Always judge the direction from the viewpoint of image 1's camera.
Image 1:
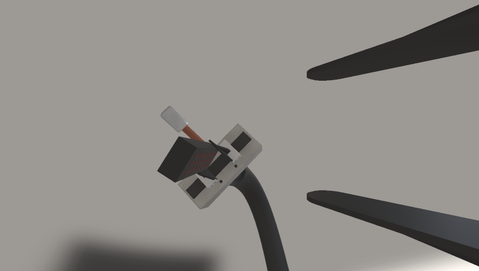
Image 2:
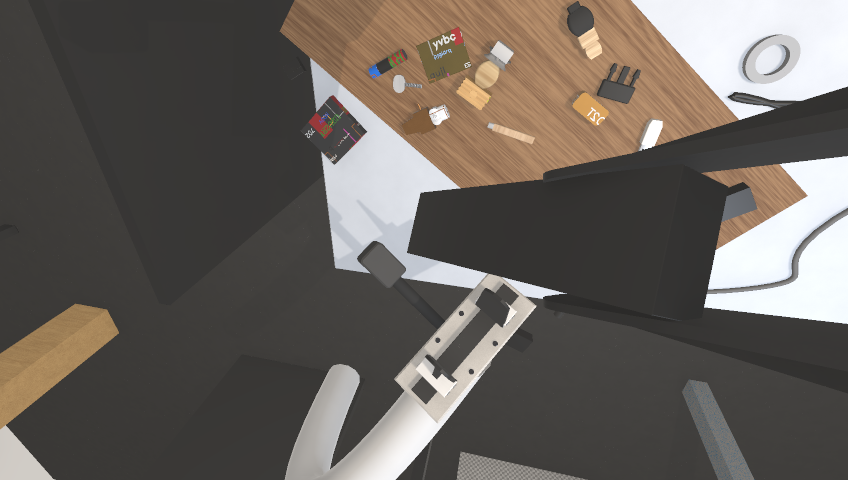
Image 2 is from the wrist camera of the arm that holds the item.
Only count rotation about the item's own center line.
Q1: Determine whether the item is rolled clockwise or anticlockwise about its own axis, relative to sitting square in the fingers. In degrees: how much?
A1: 12.4° anticlockwise
